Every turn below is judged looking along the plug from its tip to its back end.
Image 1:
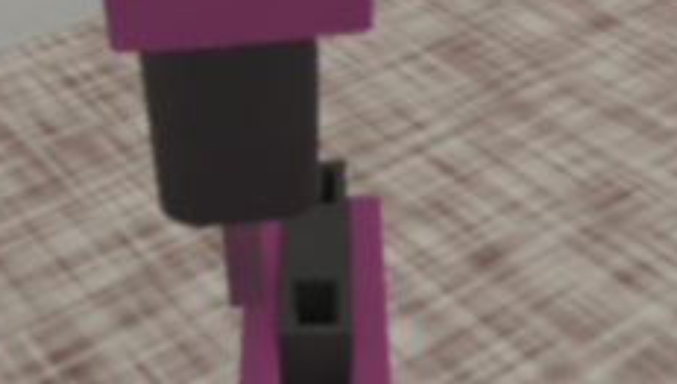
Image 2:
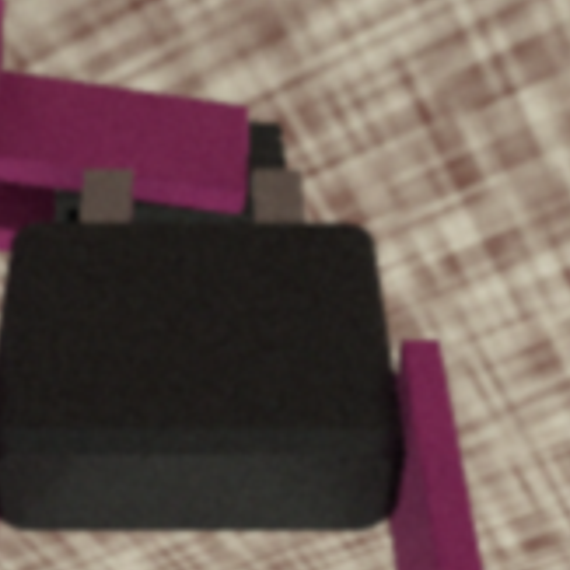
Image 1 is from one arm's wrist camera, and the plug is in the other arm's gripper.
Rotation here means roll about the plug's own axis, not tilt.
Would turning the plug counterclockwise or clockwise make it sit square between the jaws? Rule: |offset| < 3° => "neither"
neither
